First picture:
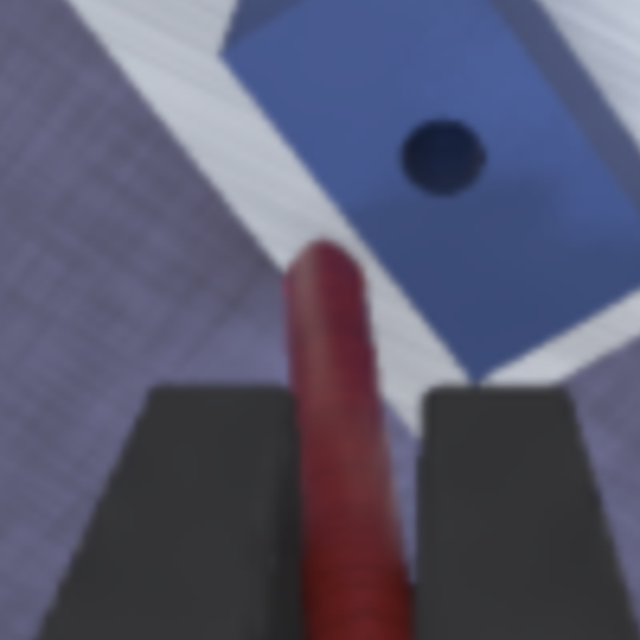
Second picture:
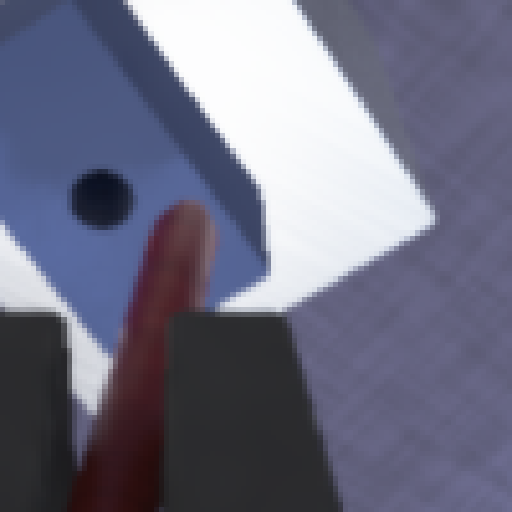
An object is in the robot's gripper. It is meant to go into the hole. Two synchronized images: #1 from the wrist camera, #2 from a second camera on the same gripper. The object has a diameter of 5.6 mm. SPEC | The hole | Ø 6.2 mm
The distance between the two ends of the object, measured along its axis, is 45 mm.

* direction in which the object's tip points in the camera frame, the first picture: [-0.11, -0.40, 0.91]
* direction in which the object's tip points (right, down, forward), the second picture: [0.11, -0.38, 0.92]
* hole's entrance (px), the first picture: [442, 157]
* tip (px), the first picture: [322, 261]
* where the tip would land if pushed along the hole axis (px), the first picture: [331, 197]
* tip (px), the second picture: [189, 218]
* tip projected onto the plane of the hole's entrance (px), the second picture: [189, 168]

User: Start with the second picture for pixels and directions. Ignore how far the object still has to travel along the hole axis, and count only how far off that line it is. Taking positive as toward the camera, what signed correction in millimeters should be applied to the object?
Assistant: -4 mm

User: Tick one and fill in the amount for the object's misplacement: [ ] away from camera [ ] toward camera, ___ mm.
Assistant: Toward camera, 4 mm
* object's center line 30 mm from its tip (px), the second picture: [138, 414]
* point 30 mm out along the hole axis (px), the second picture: [78, 374]

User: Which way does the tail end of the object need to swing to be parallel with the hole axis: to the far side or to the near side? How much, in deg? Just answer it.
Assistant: near side, 0.5°
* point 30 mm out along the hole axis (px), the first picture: [439, 369]

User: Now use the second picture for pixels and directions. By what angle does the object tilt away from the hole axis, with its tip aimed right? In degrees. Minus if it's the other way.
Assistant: 6.3

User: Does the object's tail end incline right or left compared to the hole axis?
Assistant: left
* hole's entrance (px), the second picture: [101, 200]
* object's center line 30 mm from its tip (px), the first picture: [348, 514]
